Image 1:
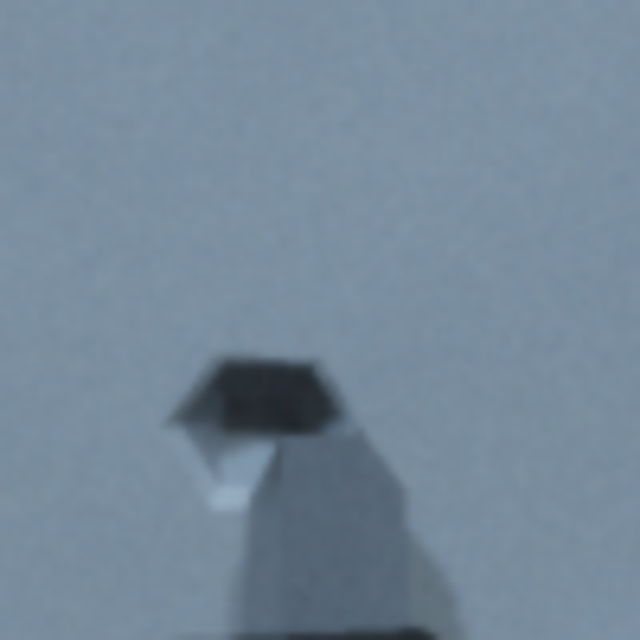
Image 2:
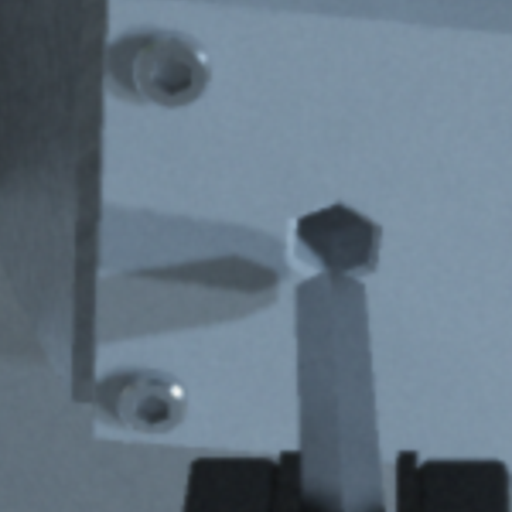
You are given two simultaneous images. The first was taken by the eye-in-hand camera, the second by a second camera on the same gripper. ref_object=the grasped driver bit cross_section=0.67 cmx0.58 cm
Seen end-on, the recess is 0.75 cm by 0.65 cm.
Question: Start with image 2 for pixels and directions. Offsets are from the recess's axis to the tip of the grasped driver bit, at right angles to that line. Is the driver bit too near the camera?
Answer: No
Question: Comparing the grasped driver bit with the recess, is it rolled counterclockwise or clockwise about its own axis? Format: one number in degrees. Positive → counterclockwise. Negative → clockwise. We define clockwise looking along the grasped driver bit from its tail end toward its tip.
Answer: 6.7
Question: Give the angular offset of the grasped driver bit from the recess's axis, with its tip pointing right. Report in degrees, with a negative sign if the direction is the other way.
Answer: -2.5
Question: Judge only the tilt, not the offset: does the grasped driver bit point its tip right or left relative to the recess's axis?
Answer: Left
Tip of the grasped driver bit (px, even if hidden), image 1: (327, 489)
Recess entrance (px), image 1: (264, 434)
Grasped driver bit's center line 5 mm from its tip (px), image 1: (327, 552)
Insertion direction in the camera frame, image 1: [0.00, -0.43, 0.90]
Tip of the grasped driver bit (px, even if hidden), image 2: (330, 299)
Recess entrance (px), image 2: (333, 245)
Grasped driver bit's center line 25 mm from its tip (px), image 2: (341, 491)
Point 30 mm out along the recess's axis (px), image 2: (329, 469)
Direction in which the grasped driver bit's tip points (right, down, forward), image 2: [-0.07, -0.56, 0.83]
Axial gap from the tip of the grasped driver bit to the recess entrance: 4.1 mm
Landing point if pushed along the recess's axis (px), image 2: (330, 272)
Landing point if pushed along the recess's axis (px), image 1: (327, 436)
